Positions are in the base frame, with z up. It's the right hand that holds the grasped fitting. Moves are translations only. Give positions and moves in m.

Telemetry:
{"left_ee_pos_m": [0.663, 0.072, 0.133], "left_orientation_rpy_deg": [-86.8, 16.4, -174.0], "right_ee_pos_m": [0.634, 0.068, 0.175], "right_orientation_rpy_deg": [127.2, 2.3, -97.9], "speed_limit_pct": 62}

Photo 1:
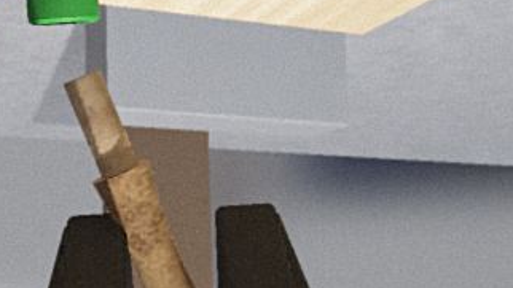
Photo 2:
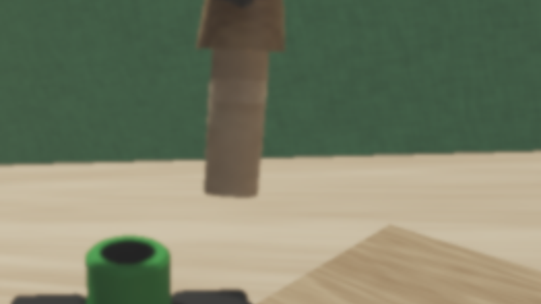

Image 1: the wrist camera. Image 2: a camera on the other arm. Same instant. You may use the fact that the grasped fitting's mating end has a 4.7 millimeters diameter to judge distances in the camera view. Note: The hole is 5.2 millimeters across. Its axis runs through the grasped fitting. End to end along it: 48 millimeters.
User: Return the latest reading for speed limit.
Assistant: 62%

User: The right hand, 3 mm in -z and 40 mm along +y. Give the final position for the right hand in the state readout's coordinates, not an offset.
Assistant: [0.634, 0.108, 0.172]
